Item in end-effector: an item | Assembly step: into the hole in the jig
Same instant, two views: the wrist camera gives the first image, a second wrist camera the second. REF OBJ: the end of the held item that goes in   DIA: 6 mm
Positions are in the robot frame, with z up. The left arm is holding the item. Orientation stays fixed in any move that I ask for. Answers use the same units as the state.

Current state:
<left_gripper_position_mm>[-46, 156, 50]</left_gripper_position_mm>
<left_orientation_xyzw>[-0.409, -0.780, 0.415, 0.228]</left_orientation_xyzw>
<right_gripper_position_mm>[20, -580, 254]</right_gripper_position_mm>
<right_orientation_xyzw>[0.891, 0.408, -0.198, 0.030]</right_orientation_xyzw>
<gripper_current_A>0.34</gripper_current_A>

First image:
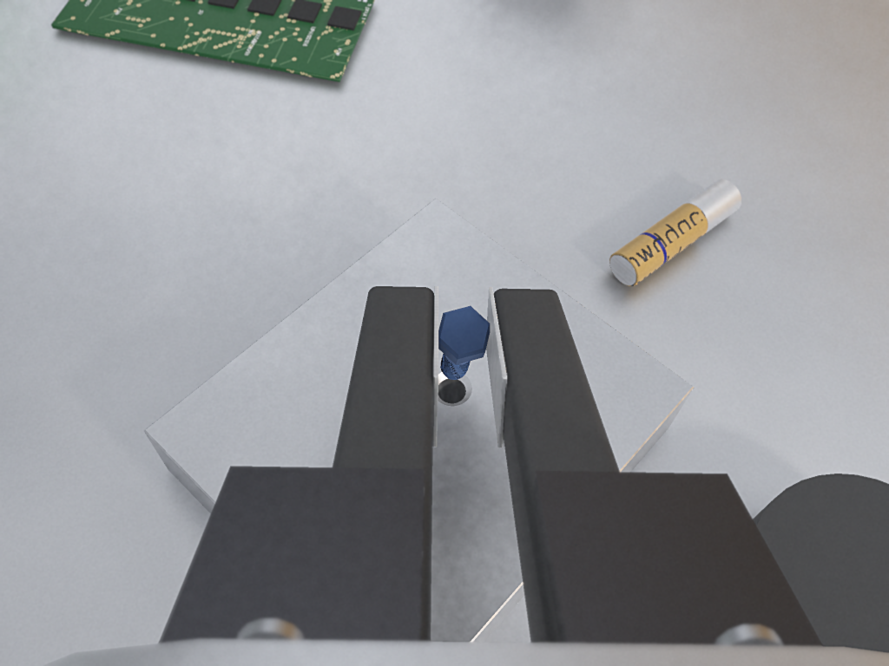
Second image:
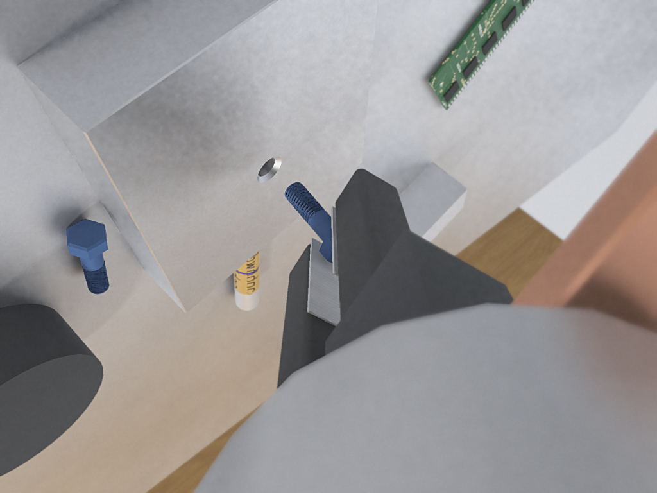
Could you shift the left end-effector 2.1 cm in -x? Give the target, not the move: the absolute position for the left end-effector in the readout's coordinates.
[-67, 156, 50]
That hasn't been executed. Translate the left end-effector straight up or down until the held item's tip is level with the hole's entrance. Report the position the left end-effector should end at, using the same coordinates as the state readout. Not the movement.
[-46, 156, 41]
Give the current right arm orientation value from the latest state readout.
[0.891, 0.408, -0.198, 0.030]
